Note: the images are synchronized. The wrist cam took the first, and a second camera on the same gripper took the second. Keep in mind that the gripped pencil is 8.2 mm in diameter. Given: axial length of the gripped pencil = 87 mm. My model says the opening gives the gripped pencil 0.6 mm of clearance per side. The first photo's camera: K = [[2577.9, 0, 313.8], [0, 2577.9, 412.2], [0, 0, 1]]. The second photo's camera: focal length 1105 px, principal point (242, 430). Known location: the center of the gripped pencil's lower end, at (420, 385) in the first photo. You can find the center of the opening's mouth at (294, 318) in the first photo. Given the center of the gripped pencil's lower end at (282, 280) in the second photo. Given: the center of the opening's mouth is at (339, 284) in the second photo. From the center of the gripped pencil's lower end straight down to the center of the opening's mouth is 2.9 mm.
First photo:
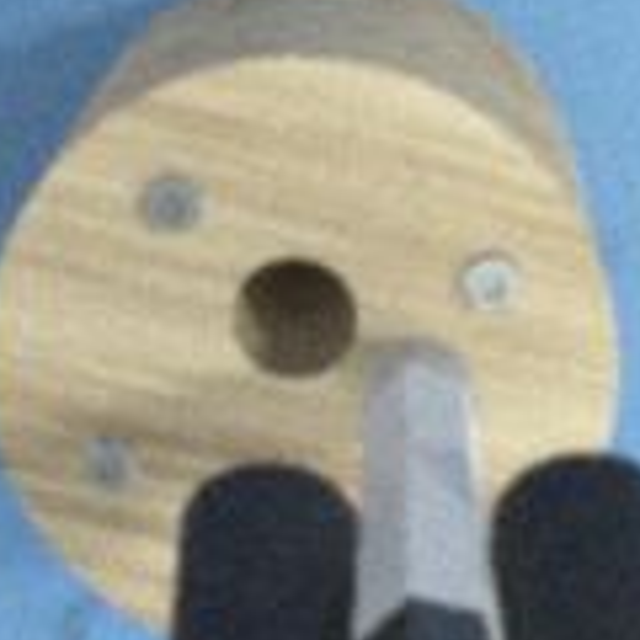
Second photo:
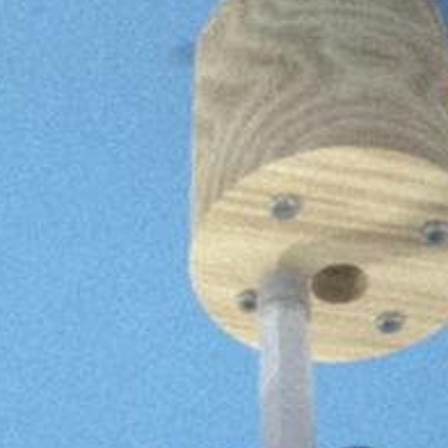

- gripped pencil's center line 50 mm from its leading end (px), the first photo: (428, 624)
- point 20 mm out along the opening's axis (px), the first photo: (280, 401)
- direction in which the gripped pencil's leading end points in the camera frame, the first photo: [0.03, -0.27, 0.96]
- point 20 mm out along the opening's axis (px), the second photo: (348, 380)
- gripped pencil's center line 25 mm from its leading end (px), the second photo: (287, 411)
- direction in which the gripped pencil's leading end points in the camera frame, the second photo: [-0.01, -0.83, 0.56]
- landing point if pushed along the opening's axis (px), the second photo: (282, 267)
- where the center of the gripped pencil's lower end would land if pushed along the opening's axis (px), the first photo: (420, 373)
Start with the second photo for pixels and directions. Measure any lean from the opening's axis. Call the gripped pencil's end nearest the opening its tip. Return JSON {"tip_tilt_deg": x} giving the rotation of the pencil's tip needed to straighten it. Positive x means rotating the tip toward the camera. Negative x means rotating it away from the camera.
{"tip_tilt_deg": -2}
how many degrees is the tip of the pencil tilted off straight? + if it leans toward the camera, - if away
+2°
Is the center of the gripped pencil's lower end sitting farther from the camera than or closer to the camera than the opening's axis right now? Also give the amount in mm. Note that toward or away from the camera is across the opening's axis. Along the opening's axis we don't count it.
closer, 5.0 mm
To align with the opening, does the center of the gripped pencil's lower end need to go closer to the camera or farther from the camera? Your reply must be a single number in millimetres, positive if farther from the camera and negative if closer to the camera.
+5.0
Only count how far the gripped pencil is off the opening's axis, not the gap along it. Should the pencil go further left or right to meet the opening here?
right
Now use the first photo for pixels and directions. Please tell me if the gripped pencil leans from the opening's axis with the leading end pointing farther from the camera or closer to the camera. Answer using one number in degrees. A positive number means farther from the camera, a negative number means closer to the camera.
+2
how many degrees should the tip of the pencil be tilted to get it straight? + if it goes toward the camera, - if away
+2°
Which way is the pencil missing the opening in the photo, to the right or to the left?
It's missing it to the right.
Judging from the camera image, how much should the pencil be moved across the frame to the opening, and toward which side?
9.6 mm toward the left
